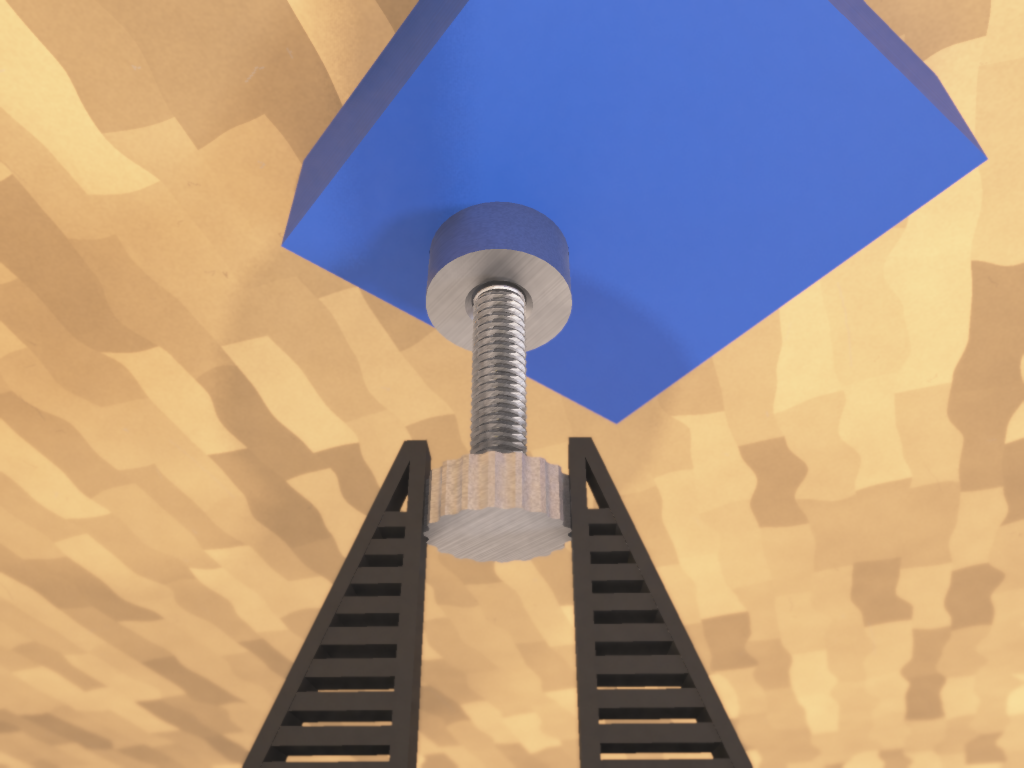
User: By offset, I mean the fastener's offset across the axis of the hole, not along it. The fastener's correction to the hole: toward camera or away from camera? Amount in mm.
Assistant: Away from camera, 2.9 mm.
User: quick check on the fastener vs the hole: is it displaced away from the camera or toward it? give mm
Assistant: toward the camera, 2.9 mm
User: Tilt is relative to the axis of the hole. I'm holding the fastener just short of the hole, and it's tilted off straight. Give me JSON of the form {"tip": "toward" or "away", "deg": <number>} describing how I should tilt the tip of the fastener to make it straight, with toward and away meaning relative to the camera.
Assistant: {"tip": "away", "deg": 9.9}
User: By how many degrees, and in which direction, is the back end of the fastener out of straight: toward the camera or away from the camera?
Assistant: 9.9°, away from the camera
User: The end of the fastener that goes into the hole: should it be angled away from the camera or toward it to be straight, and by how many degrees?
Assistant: Away from the camera, 9.9°
